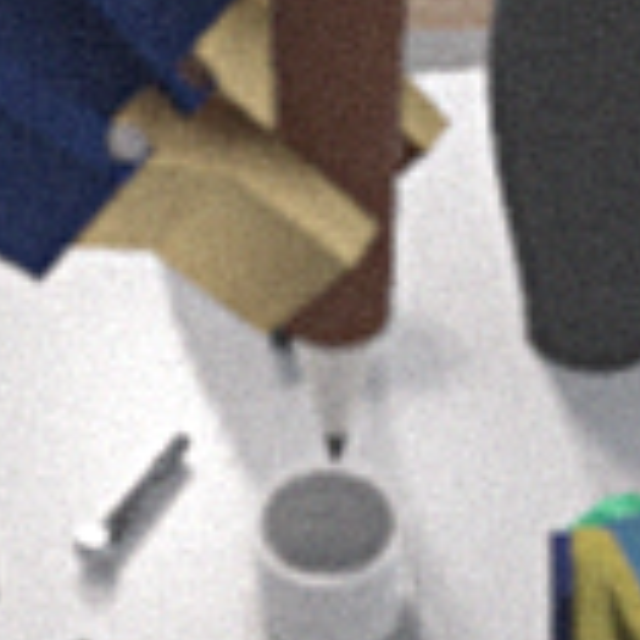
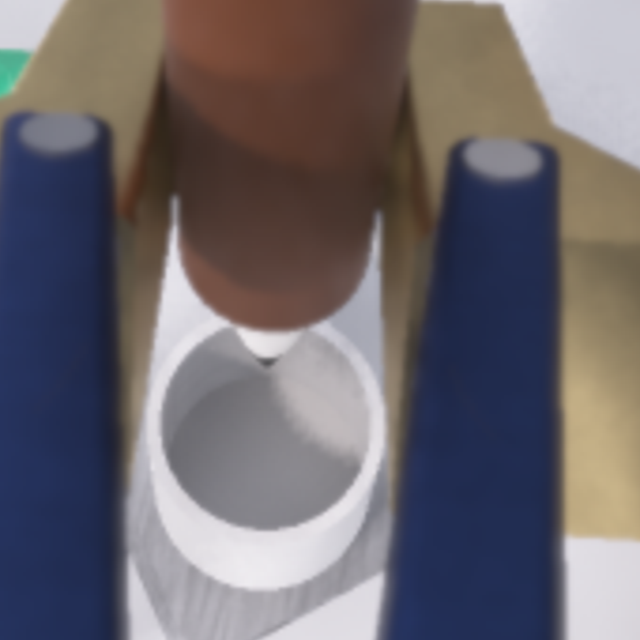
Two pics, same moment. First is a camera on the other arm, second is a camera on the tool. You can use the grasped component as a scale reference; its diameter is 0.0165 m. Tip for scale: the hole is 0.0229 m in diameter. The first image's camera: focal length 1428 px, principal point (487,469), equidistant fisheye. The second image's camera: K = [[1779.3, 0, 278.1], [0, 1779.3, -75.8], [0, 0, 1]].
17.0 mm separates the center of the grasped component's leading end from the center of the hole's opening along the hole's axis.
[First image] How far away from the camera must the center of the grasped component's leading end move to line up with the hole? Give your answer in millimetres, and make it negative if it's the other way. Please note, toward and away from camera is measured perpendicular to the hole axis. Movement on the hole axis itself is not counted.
0
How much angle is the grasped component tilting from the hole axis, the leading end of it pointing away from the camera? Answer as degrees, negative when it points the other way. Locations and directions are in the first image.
0
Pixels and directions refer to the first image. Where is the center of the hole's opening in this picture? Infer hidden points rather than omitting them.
(327,521)
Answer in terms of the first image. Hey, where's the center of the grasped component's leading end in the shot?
(335,458)
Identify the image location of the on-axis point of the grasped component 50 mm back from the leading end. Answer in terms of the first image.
(335,216)
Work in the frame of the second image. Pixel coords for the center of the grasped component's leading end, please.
(267,359)
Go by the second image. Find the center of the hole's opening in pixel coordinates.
(265,421)
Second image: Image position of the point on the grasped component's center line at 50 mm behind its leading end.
(279,155)
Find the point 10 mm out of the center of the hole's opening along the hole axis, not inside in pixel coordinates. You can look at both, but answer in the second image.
(267,394)
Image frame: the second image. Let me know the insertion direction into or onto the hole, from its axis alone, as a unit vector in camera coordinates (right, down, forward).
[-0.02, 0.52, 0.85]
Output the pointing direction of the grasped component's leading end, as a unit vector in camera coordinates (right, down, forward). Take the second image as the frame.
[-0.02, 0.52, 0.85]
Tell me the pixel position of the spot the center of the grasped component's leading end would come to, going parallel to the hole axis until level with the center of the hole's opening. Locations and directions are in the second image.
(264,407)
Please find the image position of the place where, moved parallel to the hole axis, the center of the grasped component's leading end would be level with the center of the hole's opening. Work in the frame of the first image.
(336,523)
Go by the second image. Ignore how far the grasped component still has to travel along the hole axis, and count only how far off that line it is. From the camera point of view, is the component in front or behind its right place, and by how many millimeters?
Behind, 1 mm
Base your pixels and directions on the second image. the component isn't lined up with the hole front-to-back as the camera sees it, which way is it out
back, away from the camera
